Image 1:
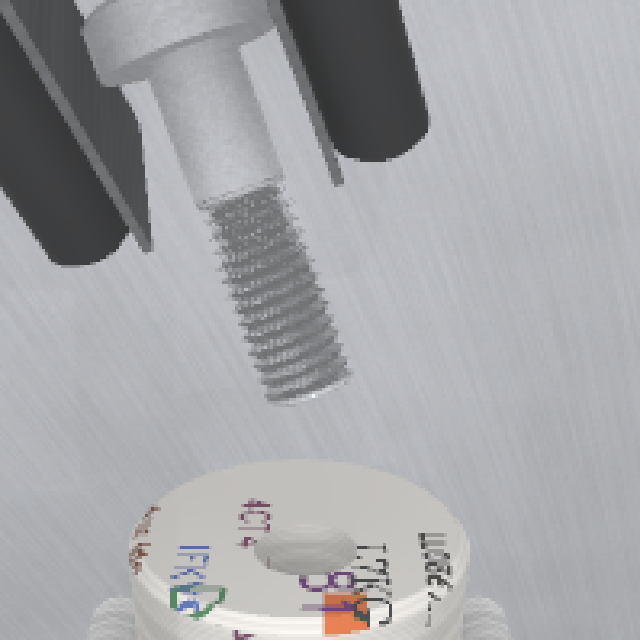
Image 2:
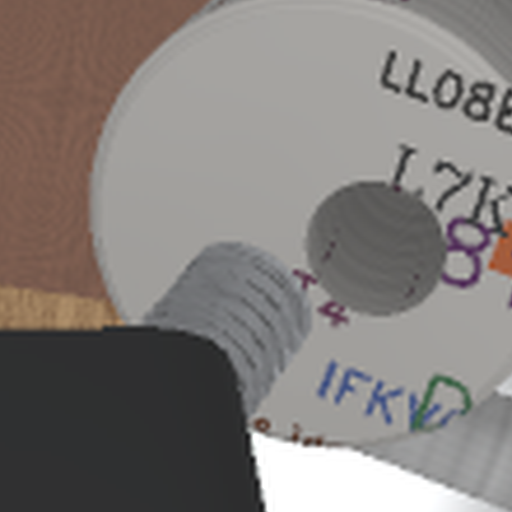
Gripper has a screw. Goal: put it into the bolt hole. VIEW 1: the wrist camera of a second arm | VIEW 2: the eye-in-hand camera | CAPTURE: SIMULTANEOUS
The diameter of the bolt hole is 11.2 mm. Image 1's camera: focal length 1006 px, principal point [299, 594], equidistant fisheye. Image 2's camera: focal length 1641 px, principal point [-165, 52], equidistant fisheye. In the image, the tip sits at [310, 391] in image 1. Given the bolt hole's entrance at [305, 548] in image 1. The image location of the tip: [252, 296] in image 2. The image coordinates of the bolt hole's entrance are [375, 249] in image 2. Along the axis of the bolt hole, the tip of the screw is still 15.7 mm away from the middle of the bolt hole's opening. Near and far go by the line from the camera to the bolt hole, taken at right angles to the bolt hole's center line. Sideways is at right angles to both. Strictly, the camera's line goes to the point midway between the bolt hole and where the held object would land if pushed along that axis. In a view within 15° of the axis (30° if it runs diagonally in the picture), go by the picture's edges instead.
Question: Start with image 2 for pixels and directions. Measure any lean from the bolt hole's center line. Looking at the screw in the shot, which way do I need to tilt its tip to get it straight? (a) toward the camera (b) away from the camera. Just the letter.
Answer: b
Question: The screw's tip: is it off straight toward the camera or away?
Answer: Toward, by 20°.
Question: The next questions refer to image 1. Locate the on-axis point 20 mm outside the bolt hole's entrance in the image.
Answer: [306, 373]
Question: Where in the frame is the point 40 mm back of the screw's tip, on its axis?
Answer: [183, 34]
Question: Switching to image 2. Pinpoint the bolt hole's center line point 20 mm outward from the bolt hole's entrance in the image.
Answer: [321, 360]
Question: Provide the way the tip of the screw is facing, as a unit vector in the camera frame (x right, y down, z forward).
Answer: [0.62, -0.49, 0.61]
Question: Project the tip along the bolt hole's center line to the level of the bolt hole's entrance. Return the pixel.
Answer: [302, 216]
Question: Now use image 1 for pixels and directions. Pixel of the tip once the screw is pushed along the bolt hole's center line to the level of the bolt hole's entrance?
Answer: [309, 520]
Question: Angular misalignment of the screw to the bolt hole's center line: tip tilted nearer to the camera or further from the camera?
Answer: nearer
